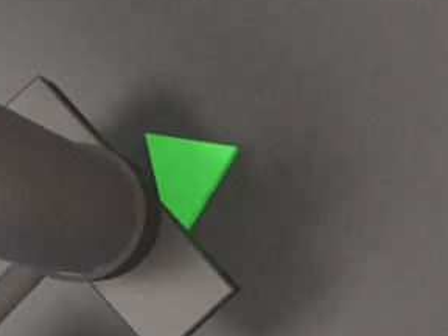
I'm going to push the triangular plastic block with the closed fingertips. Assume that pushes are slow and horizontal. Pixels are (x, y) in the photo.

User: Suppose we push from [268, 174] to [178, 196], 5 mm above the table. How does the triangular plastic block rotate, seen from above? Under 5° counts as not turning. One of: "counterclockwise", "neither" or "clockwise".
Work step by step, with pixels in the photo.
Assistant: In the photo, it goes mostly left.
The center of mass is at [186, 177].
The push's line passes below the center of mass.
Pushing left, below the center of mass, turns it clockwise.
Answer: clockwise
